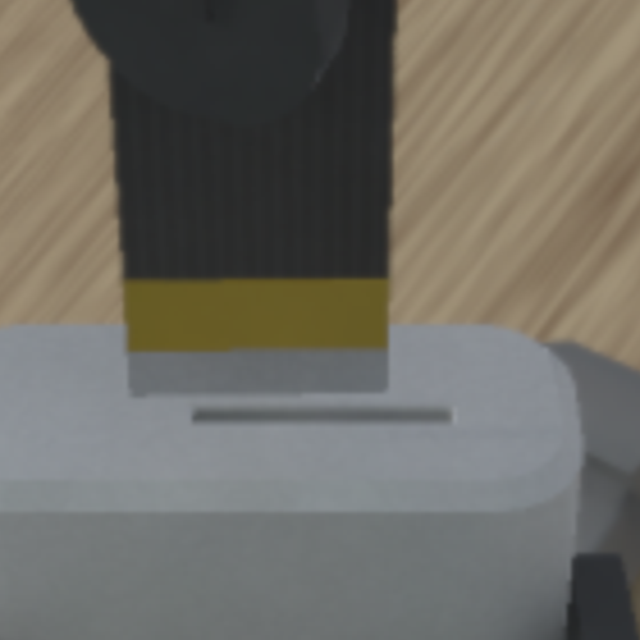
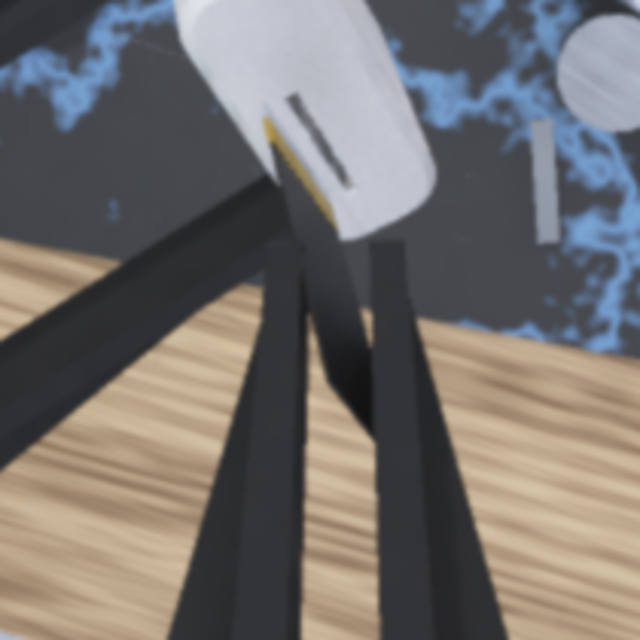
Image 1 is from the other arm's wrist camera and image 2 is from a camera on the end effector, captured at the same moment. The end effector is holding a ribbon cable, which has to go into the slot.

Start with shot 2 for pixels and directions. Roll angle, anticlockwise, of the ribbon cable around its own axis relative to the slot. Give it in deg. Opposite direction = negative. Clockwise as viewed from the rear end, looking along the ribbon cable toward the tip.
1
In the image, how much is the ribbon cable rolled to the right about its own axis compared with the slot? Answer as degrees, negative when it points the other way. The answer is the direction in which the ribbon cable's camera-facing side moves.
-1
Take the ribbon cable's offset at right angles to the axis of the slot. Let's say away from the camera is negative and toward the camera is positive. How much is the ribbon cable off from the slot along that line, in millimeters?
+3.6 mm
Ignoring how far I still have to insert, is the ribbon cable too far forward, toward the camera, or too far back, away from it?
It's too far forward.
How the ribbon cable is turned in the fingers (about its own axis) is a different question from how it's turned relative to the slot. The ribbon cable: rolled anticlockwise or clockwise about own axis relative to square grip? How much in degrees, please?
Anticlockwise, 26°
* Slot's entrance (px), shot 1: x=322, y=413
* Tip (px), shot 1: x=258, y=391
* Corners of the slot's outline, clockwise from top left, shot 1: x=193, y=406, x=451, y=406, x=452, y=420, x=192, y=420
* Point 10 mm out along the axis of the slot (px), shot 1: x=322, y=304
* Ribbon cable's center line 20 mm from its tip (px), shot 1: x=253, y=153
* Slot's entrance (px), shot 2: x=322, y=144
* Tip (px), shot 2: x=294, y=148
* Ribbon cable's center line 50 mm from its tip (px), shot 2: x=358, y=395
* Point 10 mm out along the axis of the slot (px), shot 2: x=333, y=184
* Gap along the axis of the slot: 4.5 mm
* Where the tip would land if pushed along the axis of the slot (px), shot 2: x=289, y=131
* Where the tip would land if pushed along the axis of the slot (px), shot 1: x=259, y=439
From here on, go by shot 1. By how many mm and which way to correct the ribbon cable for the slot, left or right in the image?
4.6 mm right
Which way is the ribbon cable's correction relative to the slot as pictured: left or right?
Right
